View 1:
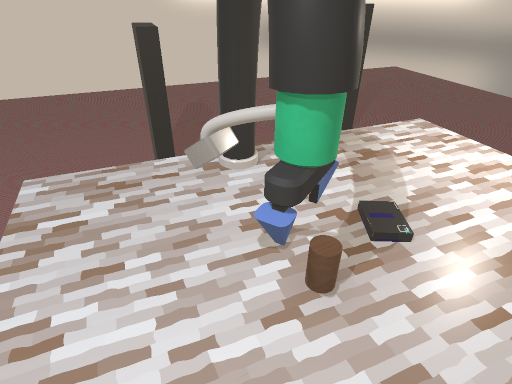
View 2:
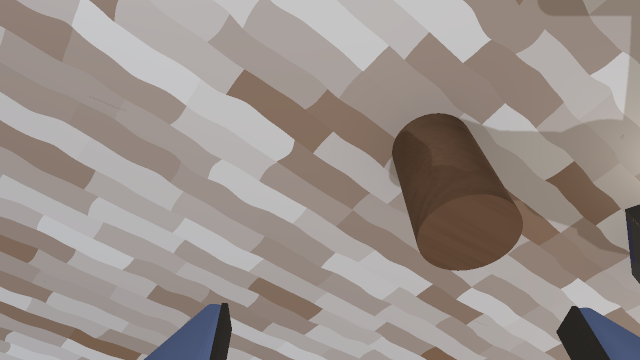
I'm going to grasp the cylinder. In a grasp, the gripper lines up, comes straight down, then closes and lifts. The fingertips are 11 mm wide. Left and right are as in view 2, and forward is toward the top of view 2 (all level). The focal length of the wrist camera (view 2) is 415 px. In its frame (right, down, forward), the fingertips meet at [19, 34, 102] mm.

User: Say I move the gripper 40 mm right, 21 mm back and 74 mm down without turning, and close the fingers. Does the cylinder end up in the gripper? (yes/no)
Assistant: yes

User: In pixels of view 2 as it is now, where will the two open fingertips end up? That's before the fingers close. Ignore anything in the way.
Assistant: [361, 194] and [554, 198]

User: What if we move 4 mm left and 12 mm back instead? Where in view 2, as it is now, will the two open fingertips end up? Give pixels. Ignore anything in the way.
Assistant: [221, 344] and [533, 346]

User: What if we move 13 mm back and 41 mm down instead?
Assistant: [254, 236] and [492, 239]
